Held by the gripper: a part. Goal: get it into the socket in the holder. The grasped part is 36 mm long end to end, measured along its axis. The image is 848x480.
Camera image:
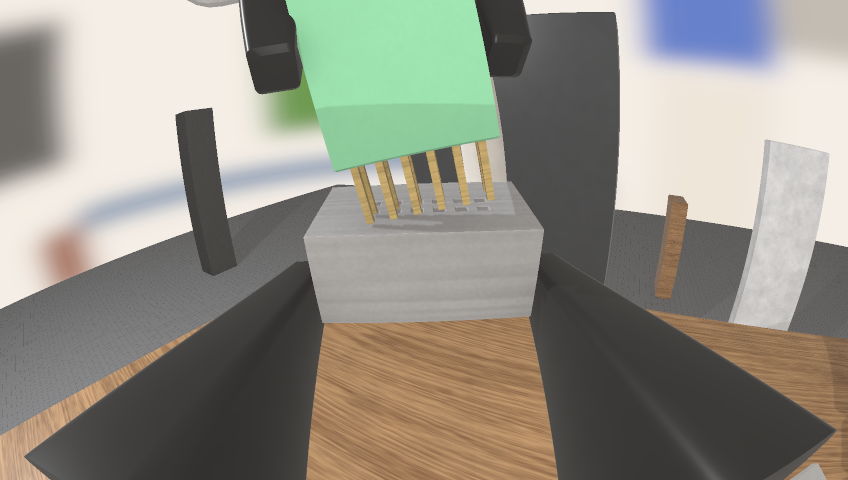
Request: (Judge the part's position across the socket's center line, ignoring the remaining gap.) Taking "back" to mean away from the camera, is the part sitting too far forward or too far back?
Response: too far forward
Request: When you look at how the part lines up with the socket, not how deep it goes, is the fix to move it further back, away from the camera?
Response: Yes
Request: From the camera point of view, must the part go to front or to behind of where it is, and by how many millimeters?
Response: To behind, 5 mm
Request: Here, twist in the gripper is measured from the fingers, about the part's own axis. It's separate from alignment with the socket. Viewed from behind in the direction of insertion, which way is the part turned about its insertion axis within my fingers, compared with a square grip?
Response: Clockwise
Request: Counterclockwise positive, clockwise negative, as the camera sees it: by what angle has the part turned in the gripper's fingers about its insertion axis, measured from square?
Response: -13°
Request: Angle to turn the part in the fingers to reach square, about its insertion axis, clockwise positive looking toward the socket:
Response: -13°
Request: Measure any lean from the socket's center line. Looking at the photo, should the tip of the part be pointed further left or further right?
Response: It should be pointed further left.
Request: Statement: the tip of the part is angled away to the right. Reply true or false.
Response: true
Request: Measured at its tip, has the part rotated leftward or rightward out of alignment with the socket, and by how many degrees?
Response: Rightward, 11°
